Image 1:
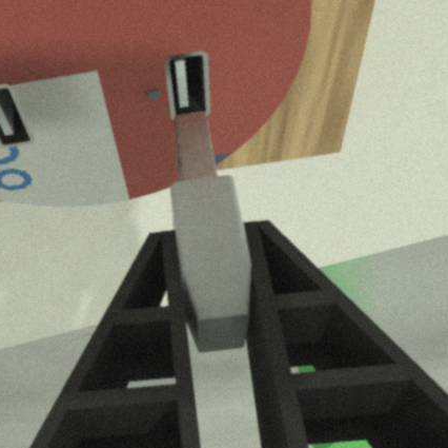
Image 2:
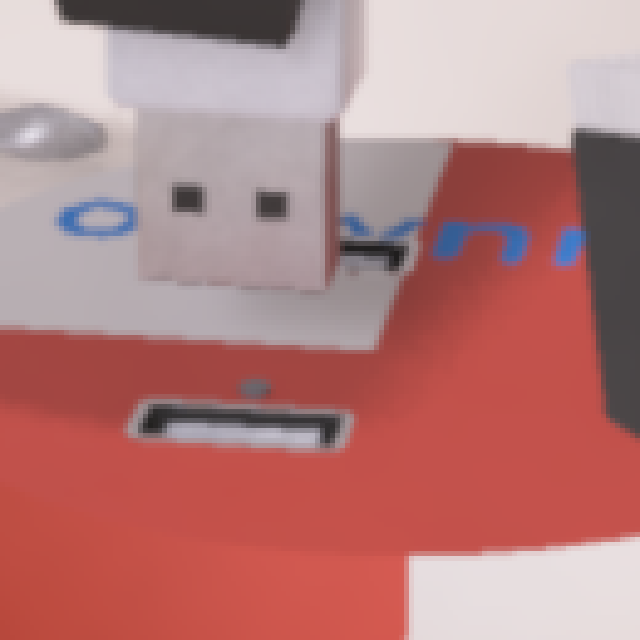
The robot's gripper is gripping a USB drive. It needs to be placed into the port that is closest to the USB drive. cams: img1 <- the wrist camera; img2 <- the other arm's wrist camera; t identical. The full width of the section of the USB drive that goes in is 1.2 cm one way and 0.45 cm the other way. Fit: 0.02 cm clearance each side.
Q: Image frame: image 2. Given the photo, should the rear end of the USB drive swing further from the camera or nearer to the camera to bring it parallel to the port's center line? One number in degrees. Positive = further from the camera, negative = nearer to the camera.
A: +1
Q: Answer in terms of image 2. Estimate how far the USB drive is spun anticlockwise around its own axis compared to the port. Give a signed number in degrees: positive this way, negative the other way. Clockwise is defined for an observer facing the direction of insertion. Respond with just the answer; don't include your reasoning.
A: -3
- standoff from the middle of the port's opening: 9.8 mm
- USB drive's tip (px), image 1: (190, 140)
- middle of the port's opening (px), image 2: (240, 425)
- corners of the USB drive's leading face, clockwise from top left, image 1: (173, 114), (205, 109), (205, 163), (176, 167)
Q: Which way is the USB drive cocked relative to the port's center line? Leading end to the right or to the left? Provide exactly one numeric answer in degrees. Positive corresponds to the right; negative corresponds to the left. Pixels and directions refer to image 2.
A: 0
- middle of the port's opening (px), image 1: (188, 88)
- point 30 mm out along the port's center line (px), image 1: (212, 257)
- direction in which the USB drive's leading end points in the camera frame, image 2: [-0.01, 0.97, 0.25]
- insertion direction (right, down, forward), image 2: [-0.01, 0.97, 0.23]
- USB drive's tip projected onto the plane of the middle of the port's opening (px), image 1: (183, 90)
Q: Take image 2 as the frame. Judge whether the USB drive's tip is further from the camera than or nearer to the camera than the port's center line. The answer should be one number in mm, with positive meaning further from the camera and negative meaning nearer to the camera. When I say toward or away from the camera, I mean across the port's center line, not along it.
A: +0.8
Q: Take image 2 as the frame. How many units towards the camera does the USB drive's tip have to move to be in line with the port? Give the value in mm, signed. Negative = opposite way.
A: +0.8
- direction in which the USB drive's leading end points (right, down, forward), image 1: [-0.08, -0.89, 0.44]
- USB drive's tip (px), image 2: (238, 273)
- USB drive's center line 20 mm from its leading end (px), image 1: (209, 258)
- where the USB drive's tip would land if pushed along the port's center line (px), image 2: (238, 420)
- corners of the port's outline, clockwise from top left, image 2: (150, 403), (345, 415), (332, 448), (135, 435)
